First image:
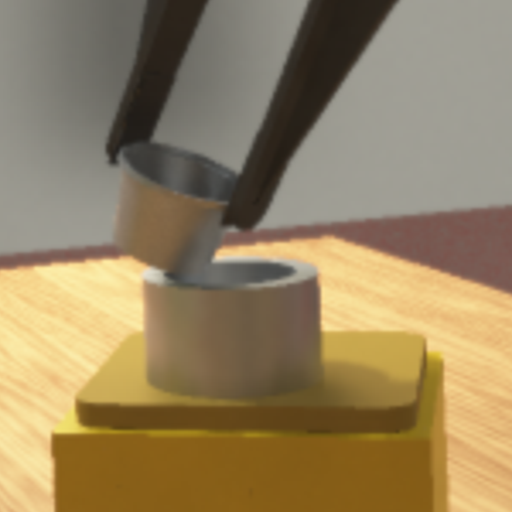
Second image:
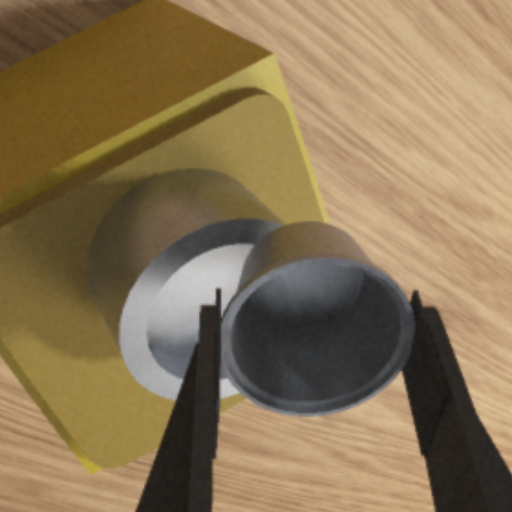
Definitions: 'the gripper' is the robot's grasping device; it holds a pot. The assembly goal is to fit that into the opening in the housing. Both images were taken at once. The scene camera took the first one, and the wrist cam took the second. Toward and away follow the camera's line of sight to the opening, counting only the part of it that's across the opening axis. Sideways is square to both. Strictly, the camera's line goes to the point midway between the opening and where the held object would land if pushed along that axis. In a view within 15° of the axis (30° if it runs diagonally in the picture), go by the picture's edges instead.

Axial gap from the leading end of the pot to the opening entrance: 6.8 mm
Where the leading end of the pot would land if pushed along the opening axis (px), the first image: [161, 274]
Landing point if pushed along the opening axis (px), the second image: [290, 263]
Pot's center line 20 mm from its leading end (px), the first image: [181, 187]
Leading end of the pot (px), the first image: [160, 250]
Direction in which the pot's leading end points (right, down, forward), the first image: [-0.28, 0.94, 0.21]
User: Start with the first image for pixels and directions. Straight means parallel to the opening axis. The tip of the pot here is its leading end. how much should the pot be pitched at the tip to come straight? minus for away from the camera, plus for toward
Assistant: +12°
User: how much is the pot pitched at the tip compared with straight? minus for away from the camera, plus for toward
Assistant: -12°
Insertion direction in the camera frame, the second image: [-0.35, -0.32, 0.88]
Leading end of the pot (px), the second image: [304, 277]
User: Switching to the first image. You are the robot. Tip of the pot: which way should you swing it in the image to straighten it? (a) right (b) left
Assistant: a
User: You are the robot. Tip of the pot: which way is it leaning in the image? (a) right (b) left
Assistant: b
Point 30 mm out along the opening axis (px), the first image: [225, 166]
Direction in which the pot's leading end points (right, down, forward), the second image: [0.04, -0.34, 0.94]
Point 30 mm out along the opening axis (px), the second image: [284, 395]
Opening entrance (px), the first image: [230, 272]
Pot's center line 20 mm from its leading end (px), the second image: [315, 329]
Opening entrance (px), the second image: [224, 316]
